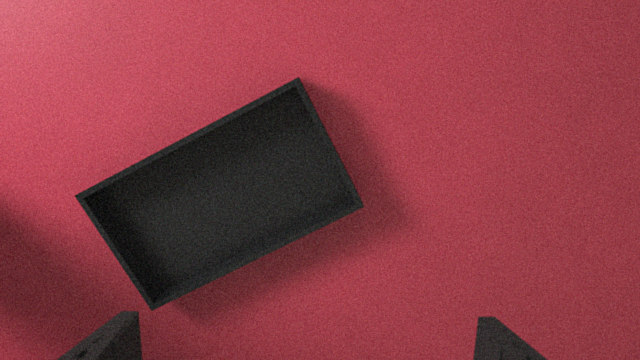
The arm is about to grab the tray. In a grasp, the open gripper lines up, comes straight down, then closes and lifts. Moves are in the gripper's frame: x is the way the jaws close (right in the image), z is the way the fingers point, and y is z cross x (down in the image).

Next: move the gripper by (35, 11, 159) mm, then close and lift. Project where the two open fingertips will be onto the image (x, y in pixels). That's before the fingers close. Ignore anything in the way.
(293, 208) and (438, 211)

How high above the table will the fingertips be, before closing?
24 mm

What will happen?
The fingers miss it, and close on air.

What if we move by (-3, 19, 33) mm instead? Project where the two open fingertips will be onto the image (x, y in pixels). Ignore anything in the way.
(171, 329) and (427, 332)

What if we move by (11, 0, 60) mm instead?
(224, 252) and (448, 256)

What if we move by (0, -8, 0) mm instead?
(138, 309) and (478, 314)

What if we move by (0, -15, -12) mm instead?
(116, 312) and (499, 318)

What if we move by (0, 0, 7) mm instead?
(149, 323) and (466, 328)
